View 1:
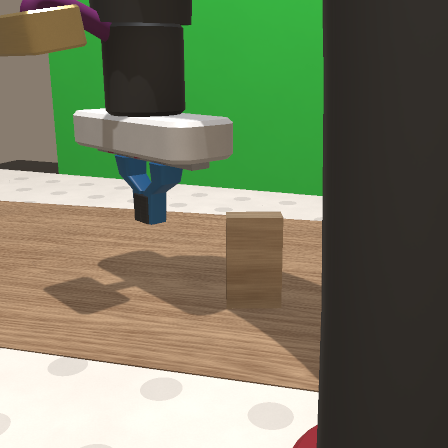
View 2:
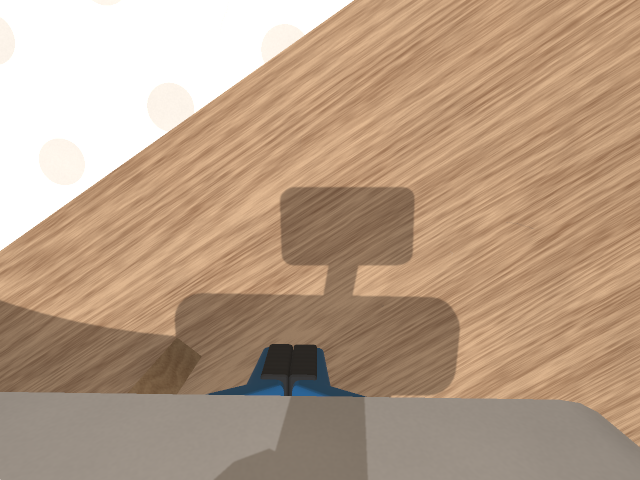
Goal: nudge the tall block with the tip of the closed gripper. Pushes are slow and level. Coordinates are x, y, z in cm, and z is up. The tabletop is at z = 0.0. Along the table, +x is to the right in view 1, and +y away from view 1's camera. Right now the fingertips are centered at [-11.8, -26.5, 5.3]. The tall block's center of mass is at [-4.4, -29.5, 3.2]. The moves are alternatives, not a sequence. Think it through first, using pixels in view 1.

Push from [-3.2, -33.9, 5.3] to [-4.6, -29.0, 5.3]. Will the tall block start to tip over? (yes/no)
Center of mass: [253, 260]
Path: [277, 251] to [250, 228]
The push is 5.3 cm up, and the edge of the base is 0.9 cm past the center of mass.
Tipping takes table friction over about 0.2, and most tables have more.
Answer: yes

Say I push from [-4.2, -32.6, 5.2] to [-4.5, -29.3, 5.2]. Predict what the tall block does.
Center of mass: [253, 260]
Path: [259, 245] to [253, 231]
The push is 5.2 cm up, and the edge of the base is 0.8 cm past the center of mass.
Tipping takes table friction over about 0.2, and most tables have more.
Answer: It starts to tip over.

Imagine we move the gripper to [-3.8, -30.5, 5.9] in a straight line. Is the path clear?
Path of the gripper's tip: [150, 220] to [264, 226]
Height above the table: 5.3 cm to 5.9 cm
After 4.9 cm, a finger hits the tall block at [226, 213].
Answer: No.

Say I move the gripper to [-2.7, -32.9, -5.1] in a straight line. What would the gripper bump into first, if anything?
Path of the gripper's tip: [150, 220] to [281, 393]
Height above the table: 5.3 cm to -5.1 cm
After 4.8 cm, a finger hits the tall block at [226, 217].
Answer: The tall block
